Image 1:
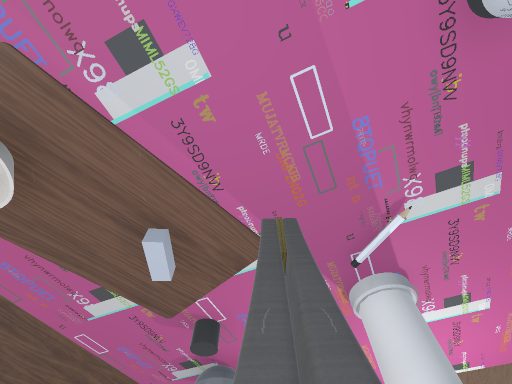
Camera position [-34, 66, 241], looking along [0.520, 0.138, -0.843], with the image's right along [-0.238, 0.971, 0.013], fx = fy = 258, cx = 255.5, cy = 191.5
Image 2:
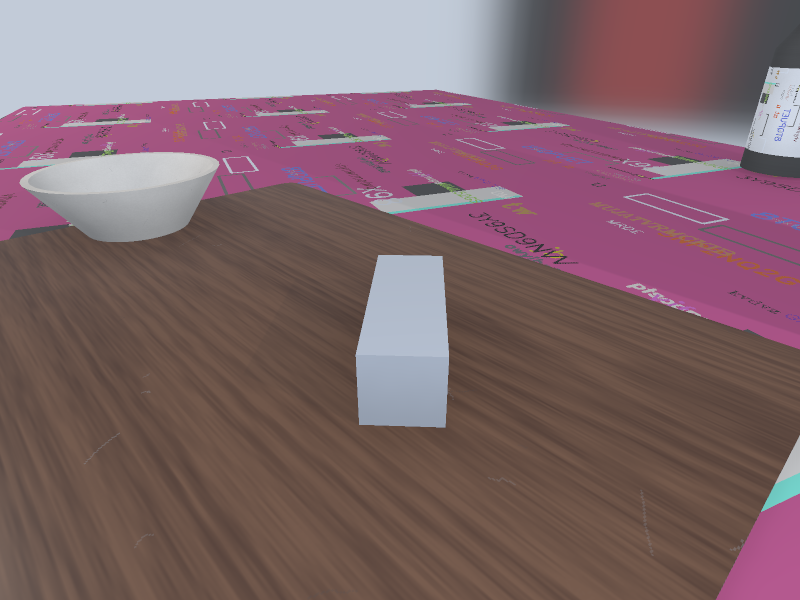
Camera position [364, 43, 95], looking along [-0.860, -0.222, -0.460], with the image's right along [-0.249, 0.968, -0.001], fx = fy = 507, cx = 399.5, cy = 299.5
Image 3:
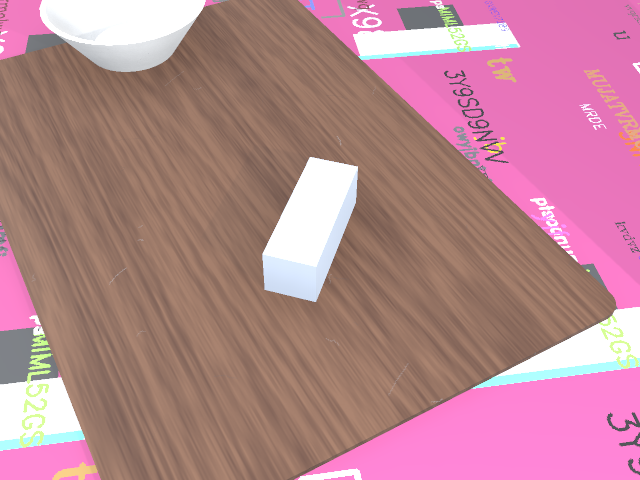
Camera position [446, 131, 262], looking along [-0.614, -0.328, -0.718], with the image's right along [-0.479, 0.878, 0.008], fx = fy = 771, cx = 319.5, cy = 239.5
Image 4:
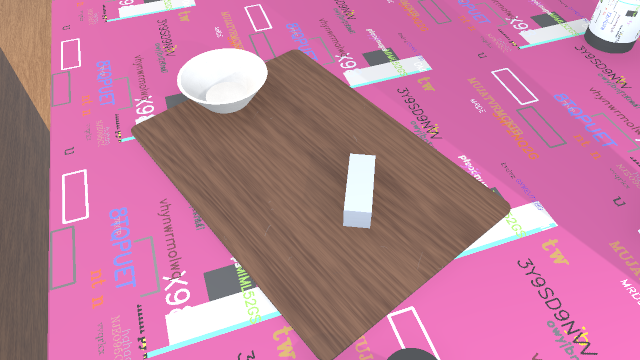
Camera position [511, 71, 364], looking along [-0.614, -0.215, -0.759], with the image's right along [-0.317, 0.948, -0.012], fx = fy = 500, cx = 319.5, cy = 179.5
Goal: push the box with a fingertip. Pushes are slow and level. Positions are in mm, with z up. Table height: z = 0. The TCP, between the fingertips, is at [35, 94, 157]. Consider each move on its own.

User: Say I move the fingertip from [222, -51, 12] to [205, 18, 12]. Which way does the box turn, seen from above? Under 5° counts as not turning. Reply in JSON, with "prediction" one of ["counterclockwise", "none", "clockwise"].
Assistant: {"prediction": "clockwise"}

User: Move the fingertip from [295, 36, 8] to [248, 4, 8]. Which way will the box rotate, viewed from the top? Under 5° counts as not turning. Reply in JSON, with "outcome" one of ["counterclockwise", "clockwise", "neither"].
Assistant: {"outcome": "clockwise"}

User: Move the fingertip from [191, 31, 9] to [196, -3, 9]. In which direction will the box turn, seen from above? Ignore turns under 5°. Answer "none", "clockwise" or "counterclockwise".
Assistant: counterclockwise

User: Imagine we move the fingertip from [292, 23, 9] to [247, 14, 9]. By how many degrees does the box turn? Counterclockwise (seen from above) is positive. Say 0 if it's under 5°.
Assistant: 0

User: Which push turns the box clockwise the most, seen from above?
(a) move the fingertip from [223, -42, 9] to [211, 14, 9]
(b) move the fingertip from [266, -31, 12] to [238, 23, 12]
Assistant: (a)
